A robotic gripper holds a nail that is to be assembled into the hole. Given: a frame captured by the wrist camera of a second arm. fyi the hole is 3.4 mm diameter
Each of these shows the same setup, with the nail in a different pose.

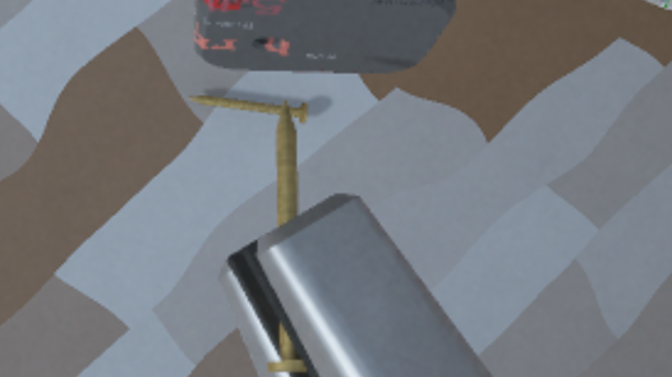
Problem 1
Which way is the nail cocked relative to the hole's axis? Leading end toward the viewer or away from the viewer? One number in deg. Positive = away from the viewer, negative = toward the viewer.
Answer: -3
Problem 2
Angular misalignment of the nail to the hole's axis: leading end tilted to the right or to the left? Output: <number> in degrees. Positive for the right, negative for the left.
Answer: -1

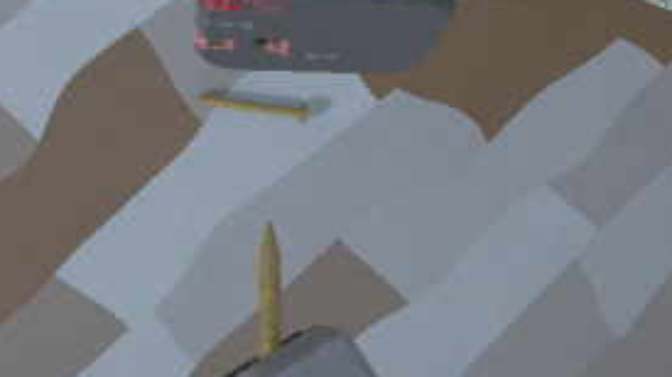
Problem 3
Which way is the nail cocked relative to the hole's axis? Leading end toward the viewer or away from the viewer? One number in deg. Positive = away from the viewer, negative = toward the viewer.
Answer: 0
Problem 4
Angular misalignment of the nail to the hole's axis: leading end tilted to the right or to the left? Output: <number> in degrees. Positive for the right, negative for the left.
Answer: 0

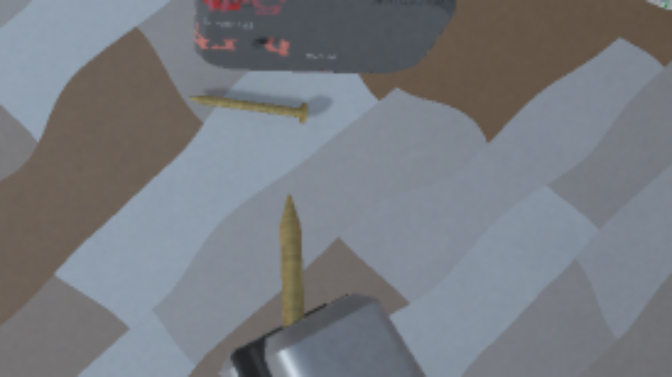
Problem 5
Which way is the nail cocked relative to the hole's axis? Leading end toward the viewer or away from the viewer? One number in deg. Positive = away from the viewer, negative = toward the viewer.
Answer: 4
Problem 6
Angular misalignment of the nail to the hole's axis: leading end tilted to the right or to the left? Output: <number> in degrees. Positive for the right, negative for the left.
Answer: -1
